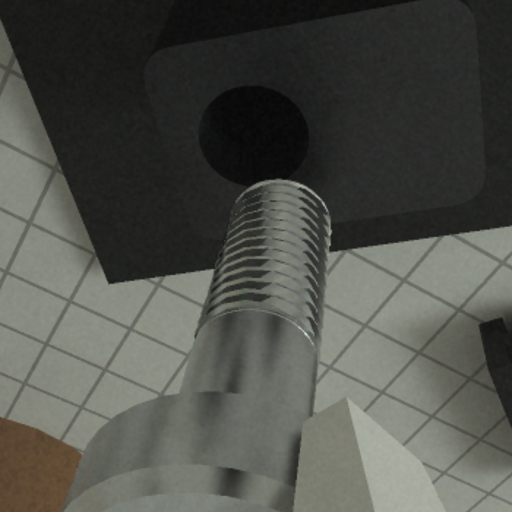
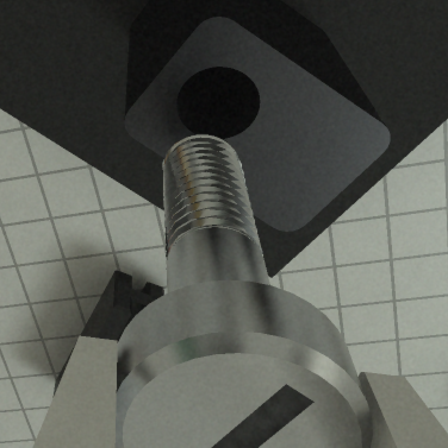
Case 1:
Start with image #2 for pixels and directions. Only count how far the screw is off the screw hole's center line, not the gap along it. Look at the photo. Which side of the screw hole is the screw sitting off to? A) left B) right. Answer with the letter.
A
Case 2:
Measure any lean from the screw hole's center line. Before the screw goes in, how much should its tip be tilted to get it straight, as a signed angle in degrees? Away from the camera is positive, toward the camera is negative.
-3°
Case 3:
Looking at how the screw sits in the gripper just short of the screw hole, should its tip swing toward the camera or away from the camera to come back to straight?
Its tip should swing 3° toward the camera.
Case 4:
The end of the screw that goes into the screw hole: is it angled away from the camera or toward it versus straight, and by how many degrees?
Away from the camera, 3°
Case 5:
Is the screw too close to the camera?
No.
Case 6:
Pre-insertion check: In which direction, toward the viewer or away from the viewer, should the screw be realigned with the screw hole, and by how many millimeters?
Toward the viewer, 11 mm
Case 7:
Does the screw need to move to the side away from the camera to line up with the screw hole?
No
